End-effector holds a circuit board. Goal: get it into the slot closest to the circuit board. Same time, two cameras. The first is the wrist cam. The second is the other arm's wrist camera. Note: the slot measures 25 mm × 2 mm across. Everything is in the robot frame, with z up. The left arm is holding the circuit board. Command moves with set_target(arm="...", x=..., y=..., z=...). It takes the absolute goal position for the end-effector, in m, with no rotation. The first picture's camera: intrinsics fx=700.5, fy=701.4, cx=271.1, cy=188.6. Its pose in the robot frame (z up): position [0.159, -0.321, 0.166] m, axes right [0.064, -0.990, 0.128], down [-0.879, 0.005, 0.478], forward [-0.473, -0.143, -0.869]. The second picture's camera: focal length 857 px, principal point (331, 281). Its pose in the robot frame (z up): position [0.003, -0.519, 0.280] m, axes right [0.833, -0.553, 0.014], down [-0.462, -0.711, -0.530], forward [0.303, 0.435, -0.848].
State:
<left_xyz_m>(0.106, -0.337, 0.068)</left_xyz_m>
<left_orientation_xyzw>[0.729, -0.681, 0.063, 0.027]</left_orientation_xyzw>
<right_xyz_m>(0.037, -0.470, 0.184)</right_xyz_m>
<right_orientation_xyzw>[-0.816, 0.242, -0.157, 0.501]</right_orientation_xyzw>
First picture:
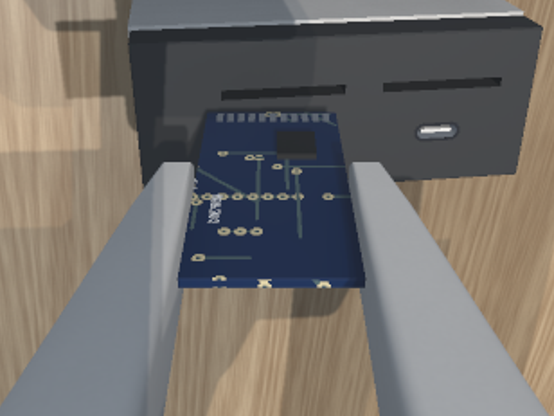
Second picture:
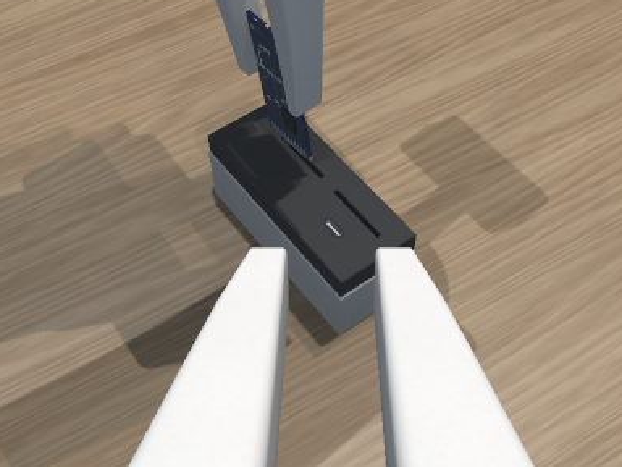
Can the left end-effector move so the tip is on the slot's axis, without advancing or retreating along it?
set_target(arm="left", x=0.109, y=-0.340, z=0.068)

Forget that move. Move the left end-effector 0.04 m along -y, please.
set_target(arm="left", x=0.106, y=-0.377, z=0.068)
